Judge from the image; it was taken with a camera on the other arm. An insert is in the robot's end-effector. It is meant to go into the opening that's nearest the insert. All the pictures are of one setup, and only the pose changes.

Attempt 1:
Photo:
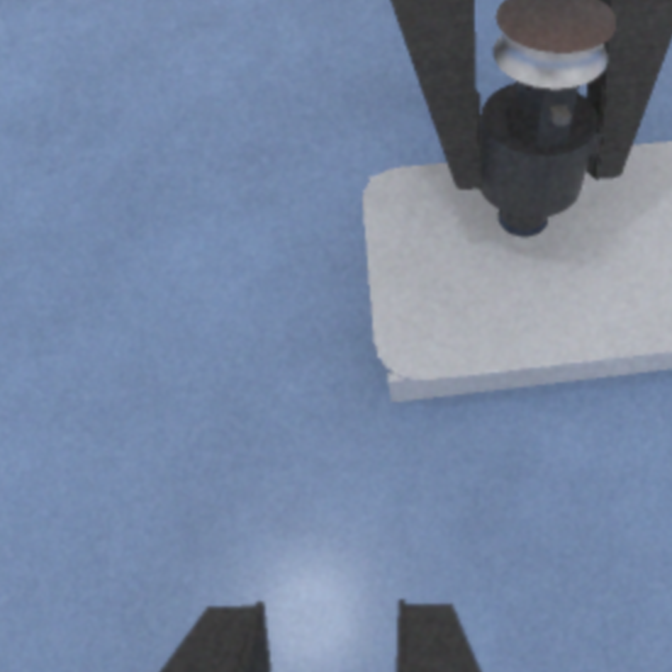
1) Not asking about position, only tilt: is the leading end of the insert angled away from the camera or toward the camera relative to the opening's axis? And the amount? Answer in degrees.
0 degrees
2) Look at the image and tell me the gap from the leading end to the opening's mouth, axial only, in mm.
3

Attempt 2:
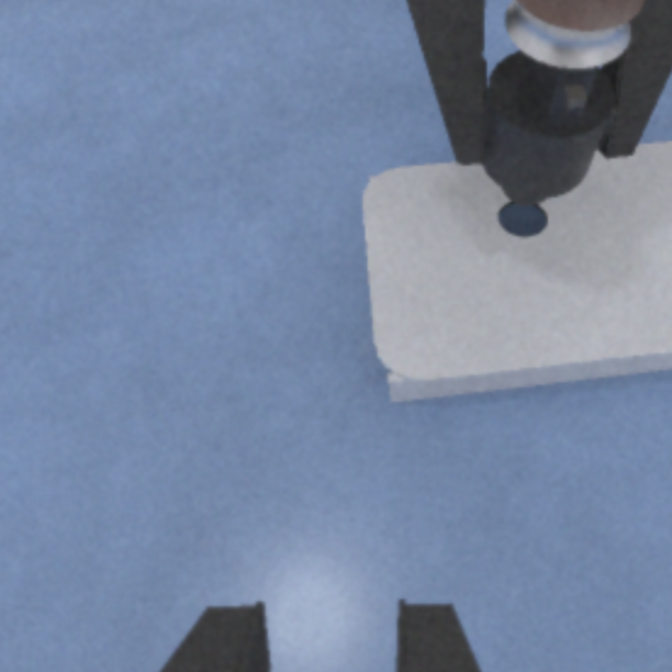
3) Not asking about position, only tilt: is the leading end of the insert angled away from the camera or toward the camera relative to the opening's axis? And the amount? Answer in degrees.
6 degrees away
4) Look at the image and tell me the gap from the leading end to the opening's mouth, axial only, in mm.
19

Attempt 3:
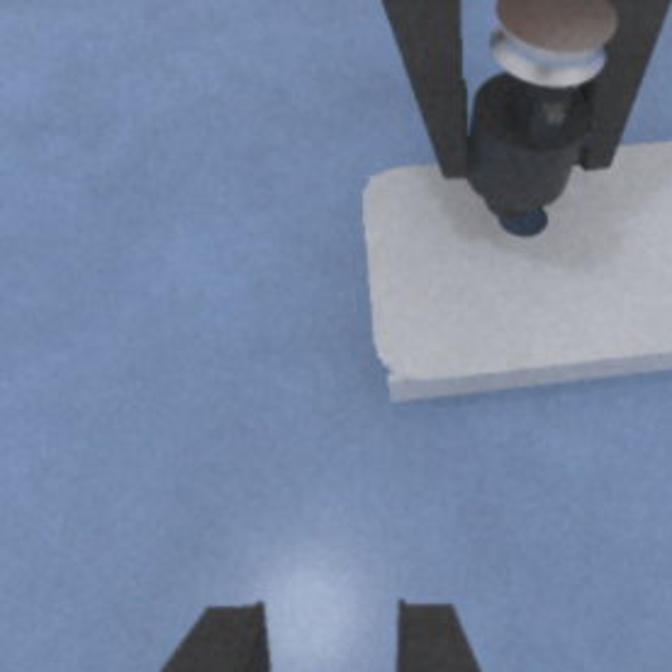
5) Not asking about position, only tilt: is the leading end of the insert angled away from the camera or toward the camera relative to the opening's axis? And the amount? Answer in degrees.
3 degrees away
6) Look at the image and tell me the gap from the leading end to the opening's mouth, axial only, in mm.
7

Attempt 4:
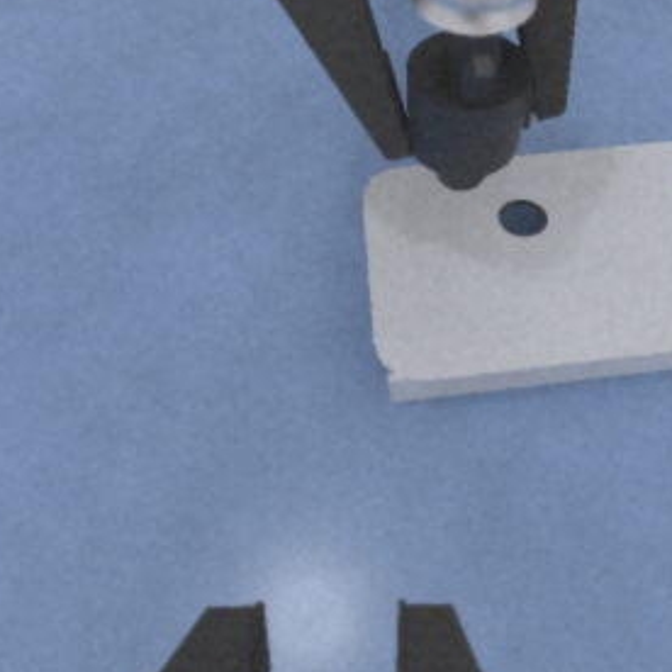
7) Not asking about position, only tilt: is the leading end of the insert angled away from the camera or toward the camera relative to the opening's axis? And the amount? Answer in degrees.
4 degrees away
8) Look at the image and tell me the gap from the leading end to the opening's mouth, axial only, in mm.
22

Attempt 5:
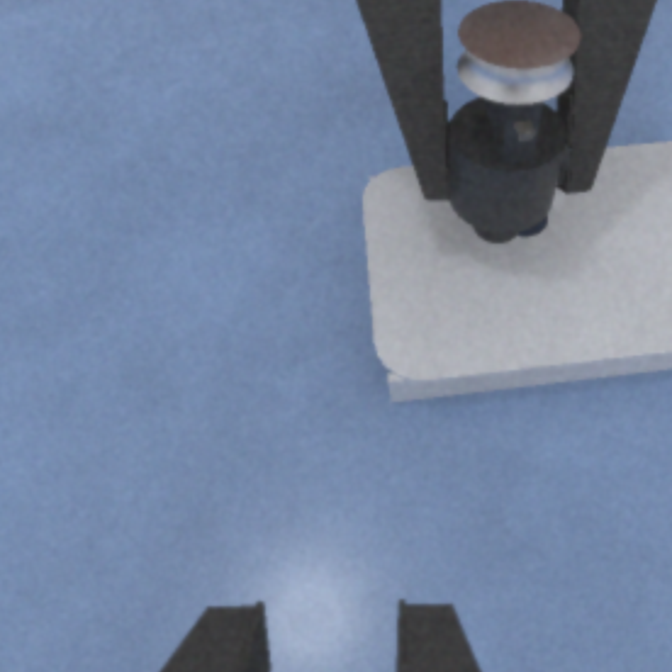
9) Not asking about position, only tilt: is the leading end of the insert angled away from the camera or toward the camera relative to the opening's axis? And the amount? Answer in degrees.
0 degrees
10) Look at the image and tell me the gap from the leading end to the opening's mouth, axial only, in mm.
3

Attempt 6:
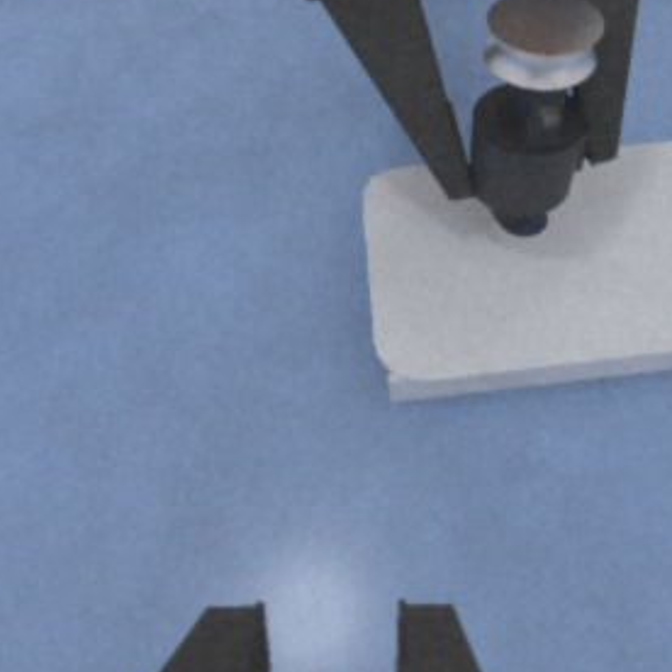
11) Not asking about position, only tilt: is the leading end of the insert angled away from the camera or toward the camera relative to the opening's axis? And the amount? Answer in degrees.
0 degrees
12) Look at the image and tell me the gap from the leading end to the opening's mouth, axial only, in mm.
1
